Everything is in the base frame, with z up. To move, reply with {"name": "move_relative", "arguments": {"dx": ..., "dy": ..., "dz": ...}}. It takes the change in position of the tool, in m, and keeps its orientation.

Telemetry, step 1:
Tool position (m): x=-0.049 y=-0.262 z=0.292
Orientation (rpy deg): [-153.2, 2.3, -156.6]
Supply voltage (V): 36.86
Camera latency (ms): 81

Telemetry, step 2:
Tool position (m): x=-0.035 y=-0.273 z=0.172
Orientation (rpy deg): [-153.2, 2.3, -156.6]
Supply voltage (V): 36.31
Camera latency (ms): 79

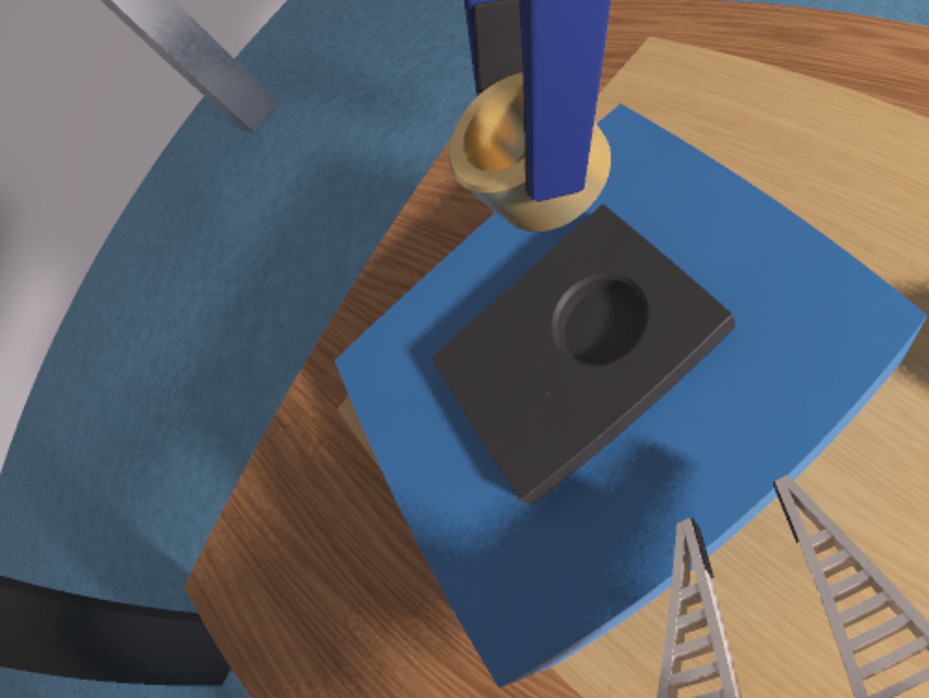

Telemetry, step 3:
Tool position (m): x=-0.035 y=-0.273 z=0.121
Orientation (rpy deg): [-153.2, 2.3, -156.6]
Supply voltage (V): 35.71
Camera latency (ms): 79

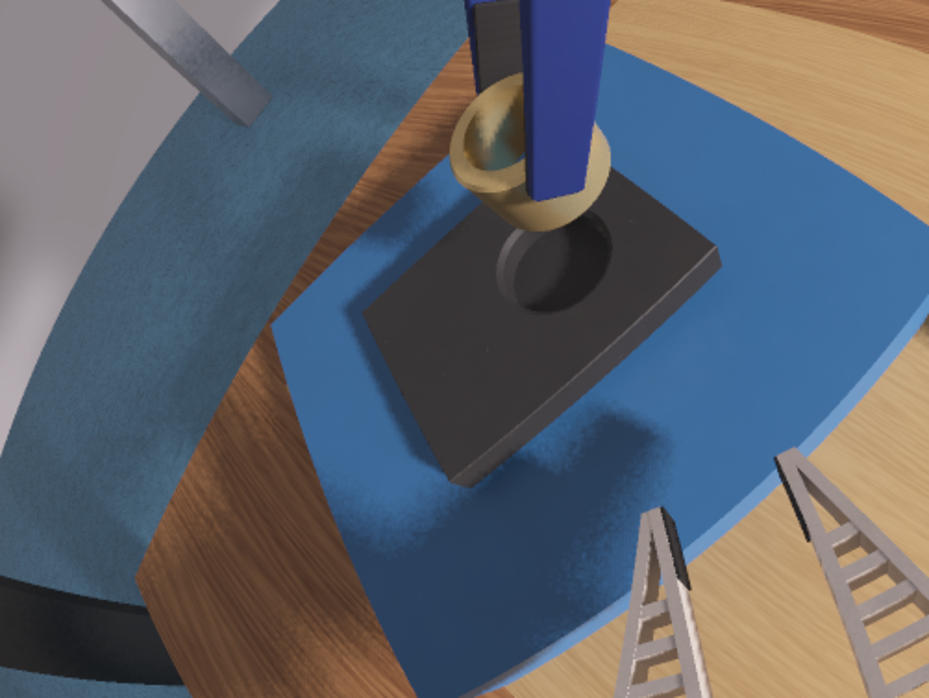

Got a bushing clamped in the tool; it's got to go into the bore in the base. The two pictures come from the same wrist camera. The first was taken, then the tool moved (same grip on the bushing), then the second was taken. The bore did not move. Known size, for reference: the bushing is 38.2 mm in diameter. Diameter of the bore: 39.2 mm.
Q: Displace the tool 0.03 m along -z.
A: {"name": "move_relative", "arguments": {"dx": 0.000, "dy": 0.000, "dz": -0.030}}
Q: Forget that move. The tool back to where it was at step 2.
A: {"name": "move_relative", "arguments": {"dx": 0.000, "dy": 0.000, "dz": 0.051}}
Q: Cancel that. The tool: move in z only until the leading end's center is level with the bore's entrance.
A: {"name": "move_relative", "arguments": {"dx": 0.000, "dy": 0.000, "dz": -0.034}}
